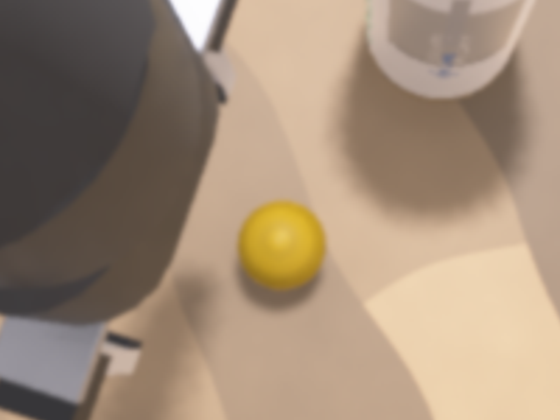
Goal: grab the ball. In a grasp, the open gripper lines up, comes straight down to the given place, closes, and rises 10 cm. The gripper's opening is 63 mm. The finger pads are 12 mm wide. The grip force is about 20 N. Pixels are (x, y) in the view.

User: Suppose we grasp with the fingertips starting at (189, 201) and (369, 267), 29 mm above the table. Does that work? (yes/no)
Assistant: no
